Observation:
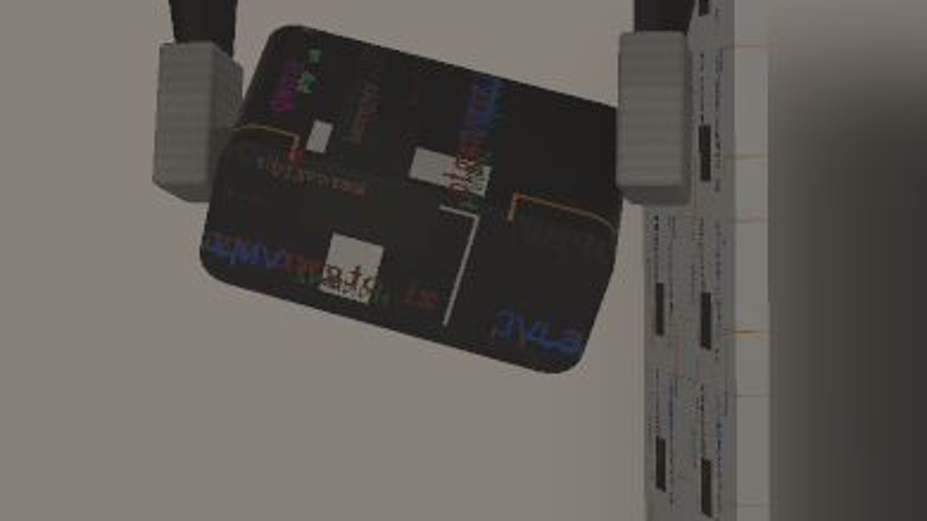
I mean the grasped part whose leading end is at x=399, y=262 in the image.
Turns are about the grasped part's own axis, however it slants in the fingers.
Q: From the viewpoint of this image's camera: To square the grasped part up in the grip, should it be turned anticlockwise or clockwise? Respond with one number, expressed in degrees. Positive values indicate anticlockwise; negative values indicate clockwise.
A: +19
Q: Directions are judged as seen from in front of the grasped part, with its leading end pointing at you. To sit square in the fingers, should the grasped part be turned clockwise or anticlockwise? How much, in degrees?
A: anticlockwise, 19°
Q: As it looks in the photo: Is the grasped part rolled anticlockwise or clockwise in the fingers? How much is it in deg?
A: clockwise, 19°
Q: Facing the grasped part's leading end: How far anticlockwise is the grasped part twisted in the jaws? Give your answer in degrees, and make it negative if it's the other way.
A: -19
